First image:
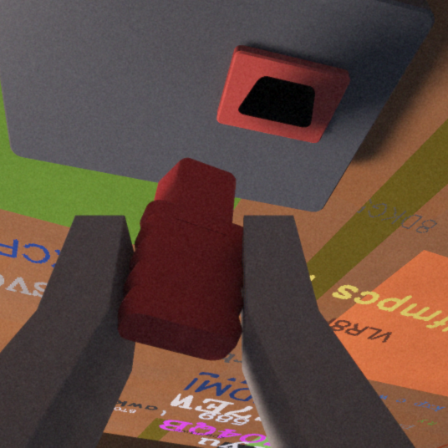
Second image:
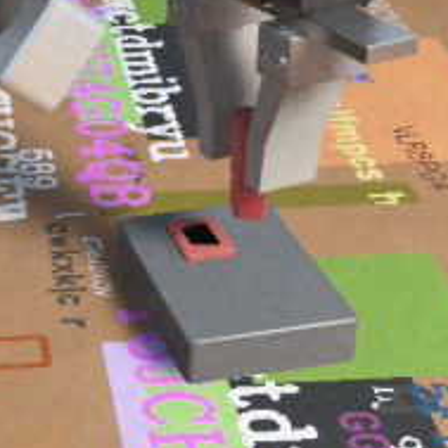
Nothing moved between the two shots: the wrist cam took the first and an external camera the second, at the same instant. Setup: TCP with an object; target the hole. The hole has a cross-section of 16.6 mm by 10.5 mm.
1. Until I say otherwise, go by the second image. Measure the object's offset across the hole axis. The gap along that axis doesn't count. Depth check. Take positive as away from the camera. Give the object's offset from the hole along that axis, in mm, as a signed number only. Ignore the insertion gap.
-8.7
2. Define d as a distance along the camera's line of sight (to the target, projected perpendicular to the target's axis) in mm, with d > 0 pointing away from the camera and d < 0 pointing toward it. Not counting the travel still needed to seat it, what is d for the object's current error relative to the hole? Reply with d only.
-8.7
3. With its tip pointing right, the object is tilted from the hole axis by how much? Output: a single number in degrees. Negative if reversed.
-1
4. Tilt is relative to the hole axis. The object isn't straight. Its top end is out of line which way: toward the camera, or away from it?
toward
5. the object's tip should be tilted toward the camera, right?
yes
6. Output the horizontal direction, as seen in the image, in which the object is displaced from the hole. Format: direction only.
right
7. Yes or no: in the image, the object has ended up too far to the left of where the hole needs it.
No
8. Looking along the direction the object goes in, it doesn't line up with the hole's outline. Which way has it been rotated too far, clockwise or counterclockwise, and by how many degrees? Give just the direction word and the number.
clockwise 9
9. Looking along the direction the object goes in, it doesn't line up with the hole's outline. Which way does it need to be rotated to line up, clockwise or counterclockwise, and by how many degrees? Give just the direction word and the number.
counterclockwise 9
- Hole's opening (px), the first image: [280, 101]
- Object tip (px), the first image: [202, 181]
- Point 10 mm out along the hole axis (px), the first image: [282, 132]
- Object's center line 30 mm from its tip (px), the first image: [181, 310]
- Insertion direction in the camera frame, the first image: [0.04, -0.77, 0.64]
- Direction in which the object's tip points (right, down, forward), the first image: [0.08, -0.76, 0.65]
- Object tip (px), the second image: [245, 208]
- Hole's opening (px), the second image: [199, 235]
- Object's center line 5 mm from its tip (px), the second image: [246, 196]
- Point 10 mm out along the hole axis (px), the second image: [200, 210]
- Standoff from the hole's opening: 16.6 mm
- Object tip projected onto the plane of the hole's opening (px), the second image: [243, 250]
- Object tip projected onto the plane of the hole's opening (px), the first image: [206, 128]
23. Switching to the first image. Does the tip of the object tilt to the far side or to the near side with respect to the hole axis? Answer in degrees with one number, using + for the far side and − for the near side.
1
